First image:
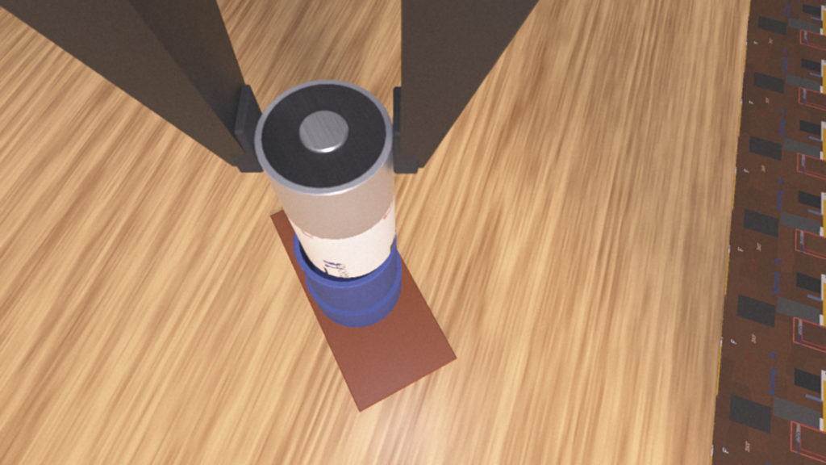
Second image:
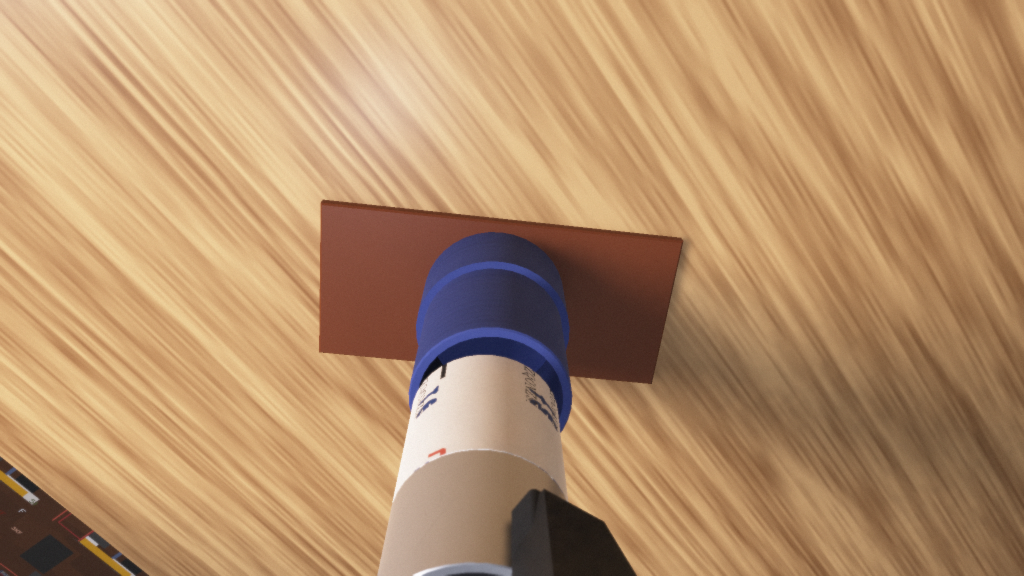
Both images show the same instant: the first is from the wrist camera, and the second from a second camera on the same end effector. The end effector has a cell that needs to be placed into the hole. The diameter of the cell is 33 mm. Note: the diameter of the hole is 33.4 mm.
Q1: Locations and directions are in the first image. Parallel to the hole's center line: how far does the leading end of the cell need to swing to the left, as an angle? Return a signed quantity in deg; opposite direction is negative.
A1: 0
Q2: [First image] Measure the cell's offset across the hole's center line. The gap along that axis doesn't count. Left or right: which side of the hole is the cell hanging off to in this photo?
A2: right
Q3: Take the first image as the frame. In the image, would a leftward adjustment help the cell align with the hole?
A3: Yes
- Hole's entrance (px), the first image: [345, 238]
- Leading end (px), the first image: [349, 233]
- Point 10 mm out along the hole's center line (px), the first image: [341, 227]
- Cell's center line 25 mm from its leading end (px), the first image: [341, 201]
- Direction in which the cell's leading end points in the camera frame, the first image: [-0.02, 0.39, 0.92]
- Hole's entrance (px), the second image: [490, 401]
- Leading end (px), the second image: [484, 418]
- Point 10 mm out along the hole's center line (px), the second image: [489, 426]
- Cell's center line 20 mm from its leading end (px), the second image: [482, 474]
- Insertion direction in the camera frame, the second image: [-0.01, -0.41, 0.91]
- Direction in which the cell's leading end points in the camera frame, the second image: [-0.01, -0.41, 0.91]
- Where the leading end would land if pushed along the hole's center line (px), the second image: [485, 407]
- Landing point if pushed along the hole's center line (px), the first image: [350, 238]
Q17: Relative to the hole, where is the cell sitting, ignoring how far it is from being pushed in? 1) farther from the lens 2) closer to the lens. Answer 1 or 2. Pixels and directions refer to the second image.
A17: 1
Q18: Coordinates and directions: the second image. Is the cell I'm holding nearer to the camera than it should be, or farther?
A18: It's farther than it should be.
